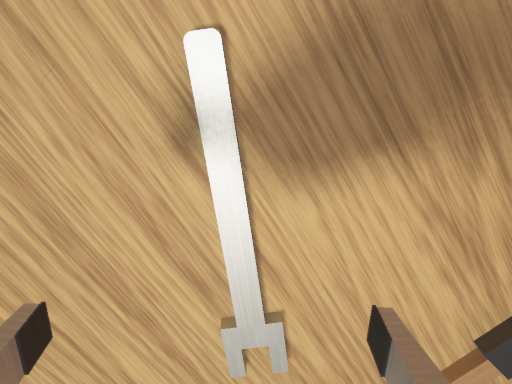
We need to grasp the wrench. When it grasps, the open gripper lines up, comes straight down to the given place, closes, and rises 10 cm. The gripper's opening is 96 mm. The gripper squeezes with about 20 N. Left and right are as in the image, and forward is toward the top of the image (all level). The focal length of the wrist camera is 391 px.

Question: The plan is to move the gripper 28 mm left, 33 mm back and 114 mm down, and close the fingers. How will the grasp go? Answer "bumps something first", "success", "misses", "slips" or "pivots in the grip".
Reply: success

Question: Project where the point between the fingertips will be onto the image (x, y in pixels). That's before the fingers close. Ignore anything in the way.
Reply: (183, 237)
